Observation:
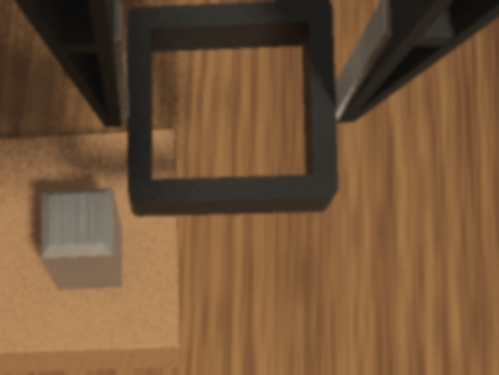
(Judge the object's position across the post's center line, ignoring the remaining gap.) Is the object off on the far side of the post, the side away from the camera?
No
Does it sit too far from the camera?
No.
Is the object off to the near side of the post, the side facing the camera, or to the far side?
near
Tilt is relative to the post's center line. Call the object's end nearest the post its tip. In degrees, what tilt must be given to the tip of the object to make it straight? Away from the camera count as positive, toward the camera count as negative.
-6°
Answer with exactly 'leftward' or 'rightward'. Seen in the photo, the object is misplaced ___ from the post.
rightward
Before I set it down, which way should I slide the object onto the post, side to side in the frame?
Left
